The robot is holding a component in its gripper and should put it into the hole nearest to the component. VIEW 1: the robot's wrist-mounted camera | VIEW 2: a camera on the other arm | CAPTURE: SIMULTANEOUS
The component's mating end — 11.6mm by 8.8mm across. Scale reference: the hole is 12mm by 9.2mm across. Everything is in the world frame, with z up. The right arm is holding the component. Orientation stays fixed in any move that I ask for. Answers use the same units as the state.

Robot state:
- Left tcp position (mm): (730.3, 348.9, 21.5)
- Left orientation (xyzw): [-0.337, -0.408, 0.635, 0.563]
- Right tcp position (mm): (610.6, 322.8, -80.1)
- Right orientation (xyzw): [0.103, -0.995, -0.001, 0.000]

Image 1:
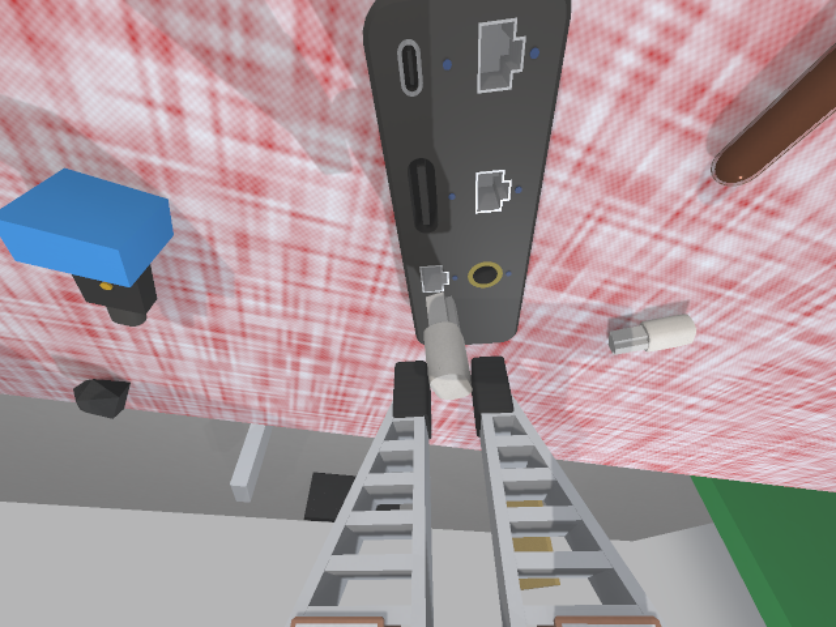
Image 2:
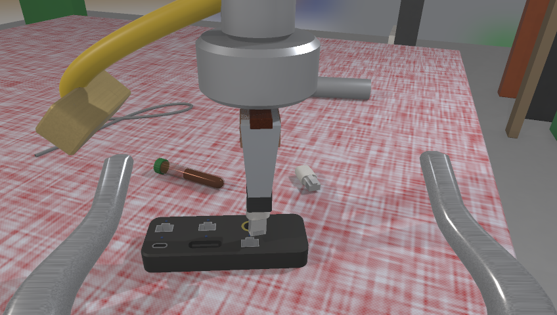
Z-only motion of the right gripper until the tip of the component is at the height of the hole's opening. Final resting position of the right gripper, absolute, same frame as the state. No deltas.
(610.6, 322.8, -87.8)
